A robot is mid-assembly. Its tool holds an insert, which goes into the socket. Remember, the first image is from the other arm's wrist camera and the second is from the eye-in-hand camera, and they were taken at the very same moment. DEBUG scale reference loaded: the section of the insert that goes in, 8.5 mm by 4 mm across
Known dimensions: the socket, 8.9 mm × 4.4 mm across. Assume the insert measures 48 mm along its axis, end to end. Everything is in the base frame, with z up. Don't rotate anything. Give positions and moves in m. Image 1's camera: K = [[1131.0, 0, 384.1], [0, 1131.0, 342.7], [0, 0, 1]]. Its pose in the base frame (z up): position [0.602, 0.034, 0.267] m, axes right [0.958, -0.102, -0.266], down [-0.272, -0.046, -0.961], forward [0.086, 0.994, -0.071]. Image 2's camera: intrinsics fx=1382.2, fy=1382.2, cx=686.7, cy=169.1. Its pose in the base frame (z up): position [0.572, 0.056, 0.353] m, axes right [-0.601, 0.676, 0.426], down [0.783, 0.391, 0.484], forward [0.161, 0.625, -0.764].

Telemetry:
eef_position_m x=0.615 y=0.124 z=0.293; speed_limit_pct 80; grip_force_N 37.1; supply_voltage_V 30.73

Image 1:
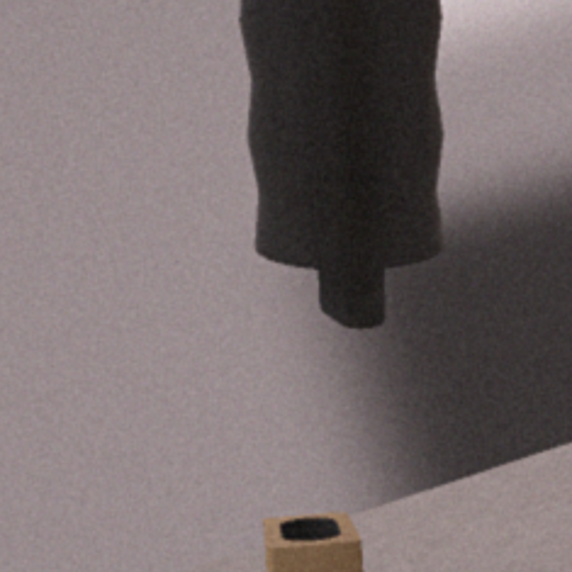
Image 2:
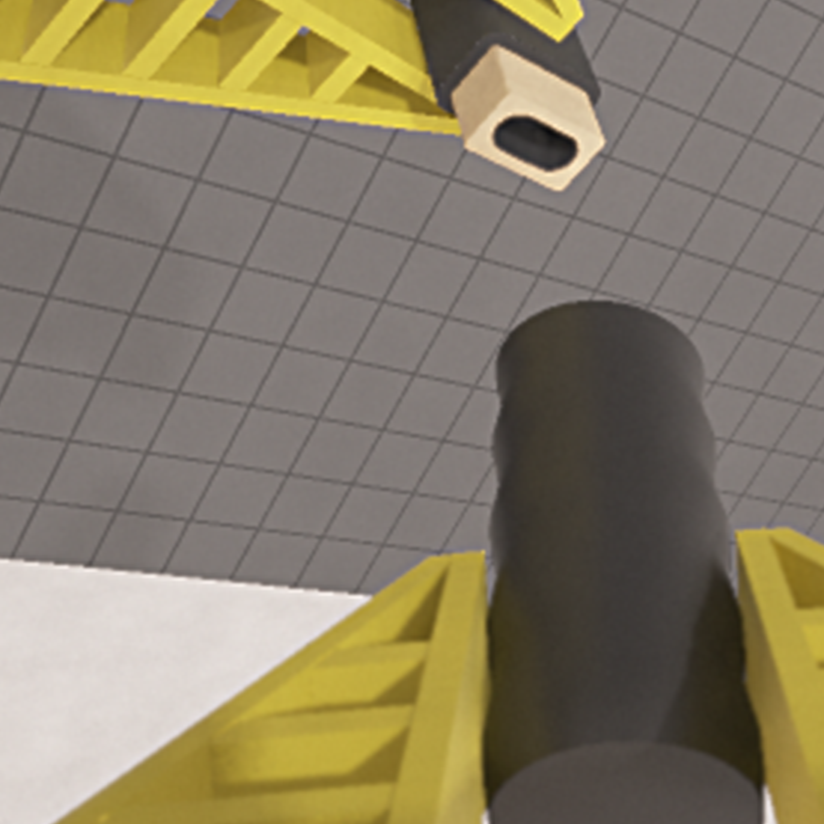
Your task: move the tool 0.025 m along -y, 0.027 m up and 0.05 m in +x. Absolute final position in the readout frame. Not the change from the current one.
x=0.665 y=0.099 z=0.320
